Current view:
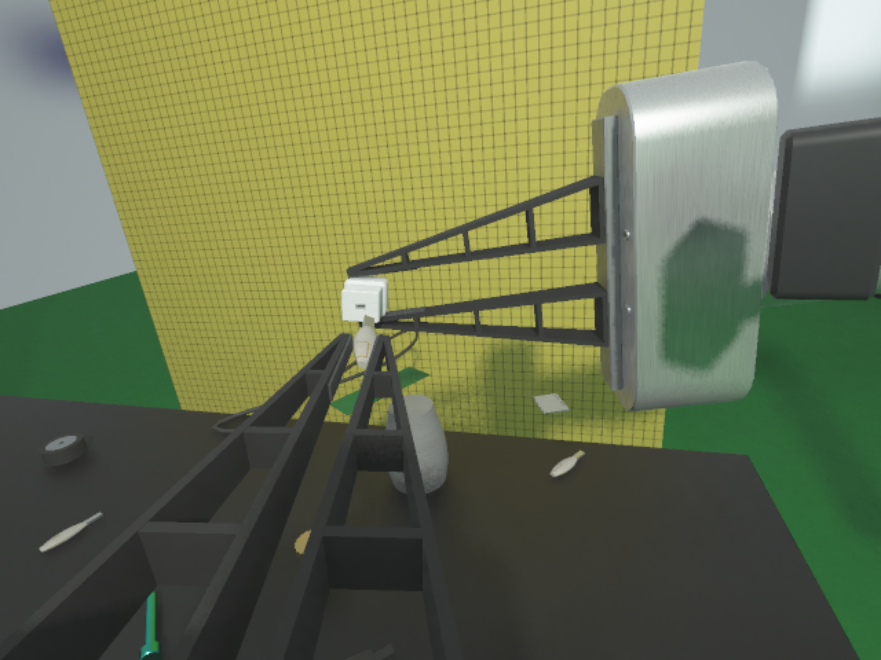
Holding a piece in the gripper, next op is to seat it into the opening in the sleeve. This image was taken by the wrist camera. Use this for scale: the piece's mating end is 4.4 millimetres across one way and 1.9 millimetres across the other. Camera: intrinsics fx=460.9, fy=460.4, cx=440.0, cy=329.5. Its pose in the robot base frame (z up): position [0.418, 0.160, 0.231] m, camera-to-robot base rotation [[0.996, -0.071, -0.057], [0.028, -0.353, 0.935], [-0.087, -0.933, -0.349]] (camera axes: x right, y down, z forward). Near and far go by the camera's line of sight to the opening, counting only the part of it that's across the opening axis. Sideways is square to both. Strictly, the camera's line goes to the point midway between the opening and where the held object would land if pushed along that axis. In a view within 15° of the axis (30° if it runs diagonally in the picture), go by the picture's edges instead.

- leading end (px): (369, 318)
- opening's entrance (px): (360, 307)
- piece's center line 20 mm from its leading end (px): (366, 340)
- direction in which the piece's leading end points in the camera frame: [-0.09, -0.45, 0.89]
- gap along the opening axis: 24.9 mm
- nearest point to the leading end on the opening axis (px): (349, 325)
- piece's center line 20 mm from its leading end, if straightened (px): (360, 336)
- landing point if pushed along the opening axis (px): (378, 300)
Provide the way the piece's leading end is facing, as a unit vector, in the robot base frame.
[-0.11, 0.99, 0.12]
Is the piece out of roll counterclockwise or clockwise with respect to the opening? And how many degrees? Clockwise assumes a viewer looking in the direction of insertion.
Unclear from this view: somewhere between 45° clockwise and 7° clockwise. I'd look again from closer, or from another side.
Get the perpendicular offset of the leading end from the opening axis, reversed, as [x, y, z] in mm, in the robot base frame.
[-9.0, 0.0, -2.7]
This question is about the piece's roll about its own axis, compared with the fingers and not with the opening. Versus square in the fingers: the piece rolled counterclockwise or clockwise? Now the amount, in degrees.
Hard to tell from this view: probably between 33° clockwise and 5° counterclockwise. I'd look again from closer, or from another side.
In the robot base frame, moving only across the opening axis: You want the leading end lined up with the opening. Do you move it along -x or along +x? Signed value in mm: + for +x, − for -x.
-9.0
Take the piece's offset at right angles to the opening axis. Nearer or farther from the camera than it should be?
nearer
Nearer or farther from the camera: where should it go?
farther
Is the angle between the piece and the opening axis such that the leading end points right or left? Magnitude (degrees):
9° left
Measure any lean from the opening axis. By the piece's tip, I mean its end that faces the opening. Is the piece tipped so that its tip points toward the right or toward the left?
Its tip points toward the left.
